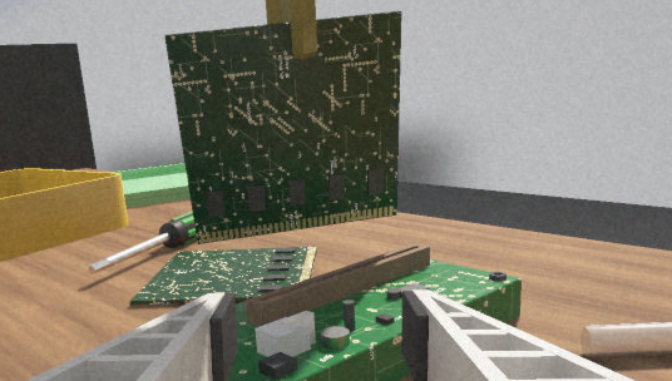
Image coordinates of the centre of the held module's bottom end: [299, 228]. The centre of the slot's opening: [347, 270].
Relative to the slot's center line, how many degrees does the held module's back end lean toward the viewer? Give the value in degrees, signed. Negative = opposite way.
14

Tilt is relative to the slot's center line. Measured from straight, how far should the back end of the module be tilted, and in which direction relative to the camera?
14°, away from the camera

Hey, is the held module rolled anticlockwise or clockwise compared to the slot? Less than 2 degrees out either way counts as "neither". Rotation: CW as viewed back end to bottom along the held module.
clockwise

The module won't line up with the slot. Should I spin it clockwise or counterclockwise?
Spin it 31° counterclockwise.

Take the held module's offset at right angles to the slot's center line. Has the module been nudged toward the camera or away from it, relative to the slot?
Away from it

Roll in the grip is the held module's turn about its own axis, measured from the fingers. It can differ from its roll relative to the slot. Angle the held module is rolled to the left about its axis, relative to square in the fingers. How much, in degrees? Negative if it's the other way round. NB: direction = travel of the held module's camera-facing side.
31

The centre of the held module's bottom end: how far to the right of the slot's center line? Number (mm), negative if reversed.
-15.5
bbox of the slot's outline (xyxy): [259, 246, 418, 300]
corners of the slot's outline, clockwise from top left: [259, 298], [413, 246], [418, 247], [264, 300]
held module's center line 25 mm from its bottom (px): [294, 162]
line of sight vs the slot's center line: 73 degrees
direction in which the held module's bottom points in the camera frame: [0.06, 0.85, 0.52]
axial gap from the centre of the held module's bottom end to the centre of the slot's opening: 9.5 mm
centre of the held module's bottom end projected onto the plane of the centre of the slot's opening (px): [300, 254]
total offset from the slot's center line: 27.6 mm
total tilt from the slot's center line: 14 degrees
